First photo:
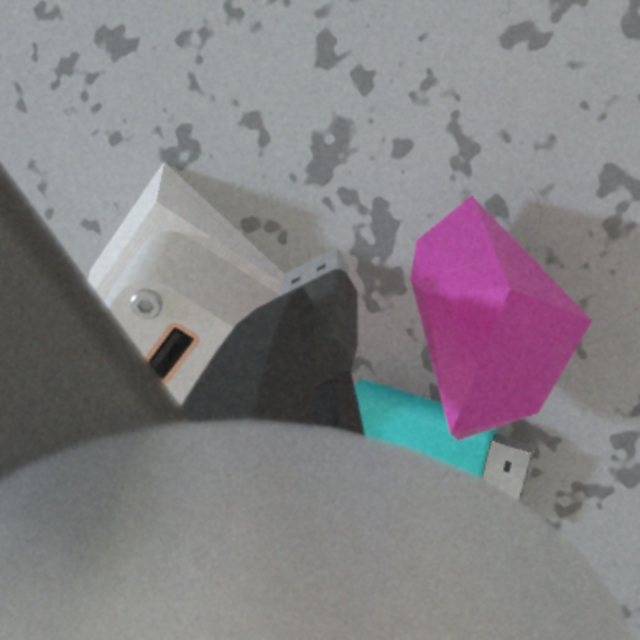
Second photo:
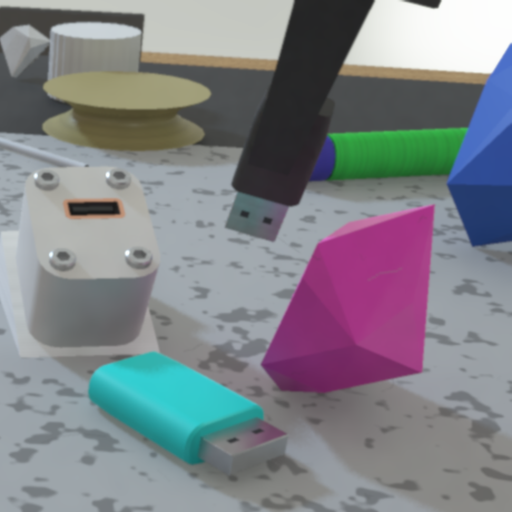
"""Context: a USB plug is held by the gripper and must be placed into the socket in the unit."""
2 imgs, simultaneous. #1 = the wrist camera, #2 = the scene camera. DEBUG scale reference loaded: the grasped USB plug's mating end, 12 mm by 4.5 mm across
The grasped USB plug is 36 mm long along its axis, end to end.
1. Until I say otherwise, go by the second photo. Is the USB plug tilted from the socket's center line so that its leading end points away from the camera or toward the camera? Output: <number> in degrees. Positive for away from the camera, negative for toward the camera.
-1

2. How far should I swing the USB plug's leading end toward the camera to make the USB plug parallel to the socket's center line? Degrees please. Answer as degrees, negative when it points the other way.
-1

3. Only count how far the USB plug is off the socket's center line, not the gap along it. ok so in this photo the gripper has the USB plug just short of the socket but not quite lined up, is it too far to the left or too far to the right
too far to the right

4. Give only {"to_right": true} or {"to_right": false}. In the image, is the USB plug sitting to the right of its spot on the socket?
{"to_right": true}

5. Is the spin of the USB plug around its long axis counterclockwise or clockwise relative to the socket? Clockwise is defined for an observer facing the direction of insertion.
clockwise
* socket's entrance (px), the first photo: (168, 353)
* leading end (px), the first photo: (315, 270)
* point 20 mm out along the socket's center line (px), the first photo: (149, 410)
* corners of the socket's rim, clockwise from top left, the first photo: (174, 326), (195, 338), (163, 380), (142, 368)
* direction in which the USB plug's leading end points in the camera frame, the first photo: [0.02, -0.45, 0.89]
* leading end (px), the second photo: (250, 229)
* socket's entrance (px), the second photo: (93, 208)
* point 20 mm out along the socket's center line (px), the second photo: (107, 141)
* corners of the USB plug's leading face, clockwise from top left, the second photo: (227, 216), (278, 231), (274, 243), (223, 228)
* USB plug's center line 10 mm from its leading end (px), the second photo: (263, 196)
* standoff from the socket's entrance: 0.35 cm
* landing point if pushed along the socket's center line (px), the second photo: (247, 240)
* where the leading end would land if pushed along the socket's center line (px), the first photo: (316, 262)
